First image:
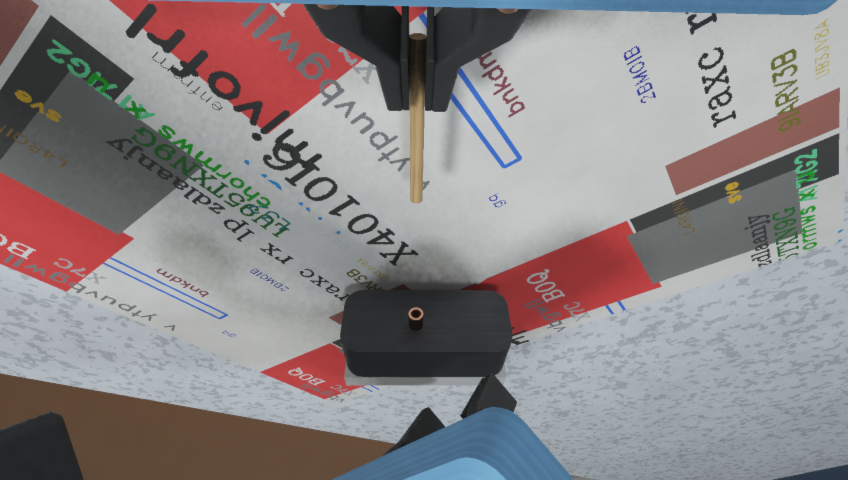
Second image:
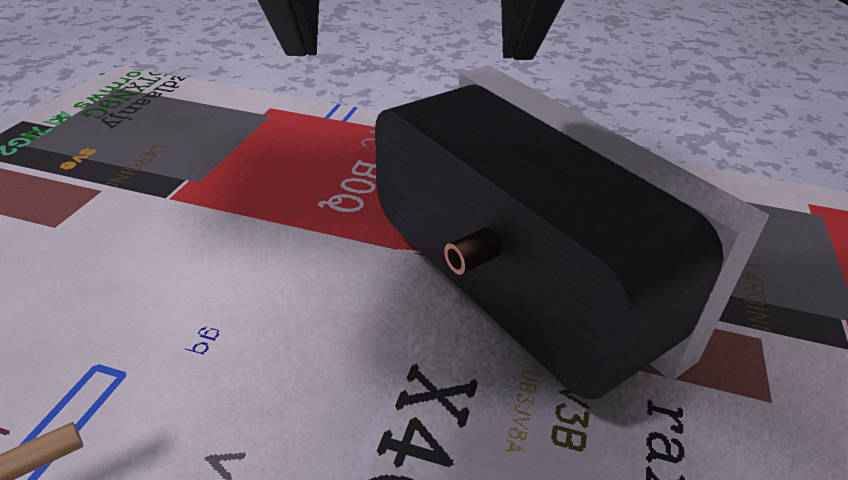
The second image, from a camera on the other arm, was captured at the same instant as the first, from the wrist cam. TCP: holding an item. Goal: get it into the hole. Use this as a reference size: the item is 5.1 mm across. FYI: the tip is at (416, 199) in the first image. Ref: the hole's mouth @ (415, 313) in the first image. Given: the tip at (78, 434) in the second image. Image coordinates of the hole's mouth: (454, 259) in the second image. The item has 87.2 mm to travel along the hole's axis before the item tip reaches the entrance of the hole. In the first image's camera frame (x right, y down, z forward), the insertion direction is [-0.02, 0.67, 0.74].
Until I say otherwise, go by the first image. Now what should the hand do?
It's lined up and straight, so guide it straight in.
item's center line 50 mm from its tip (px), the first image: (417, 84)
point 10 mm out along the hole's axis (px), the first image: (416, 303)
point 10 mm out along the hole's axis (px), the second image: (421, 274)
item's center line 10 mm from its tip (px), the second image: (16, 462)
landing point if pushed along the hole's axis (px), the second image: (455, 259)
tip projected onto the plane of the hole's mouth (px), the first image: (415, 313)
